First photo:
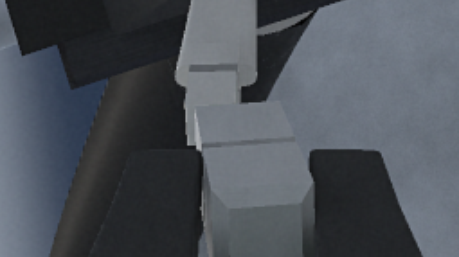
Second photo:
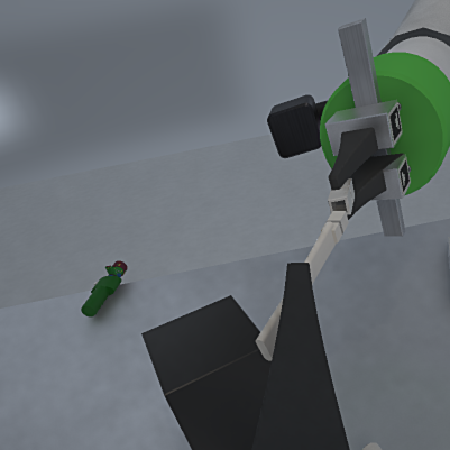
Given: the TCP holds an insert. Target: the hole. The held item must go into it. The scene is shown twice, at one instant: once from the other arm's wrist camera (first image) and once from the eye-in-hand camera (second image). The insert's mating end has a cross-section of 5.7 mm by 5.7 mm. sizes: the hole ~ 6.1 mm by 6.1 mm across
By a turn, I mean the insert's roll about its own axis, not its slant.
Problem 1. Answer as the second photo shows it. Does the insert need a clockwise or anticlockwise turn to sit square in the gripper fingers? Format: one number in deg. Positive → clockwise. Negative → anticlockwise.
14.5
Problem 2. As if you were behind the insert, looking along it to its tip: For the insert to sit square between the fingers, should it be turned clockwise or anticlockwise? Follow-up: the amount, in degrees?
clockwise, 14.5°
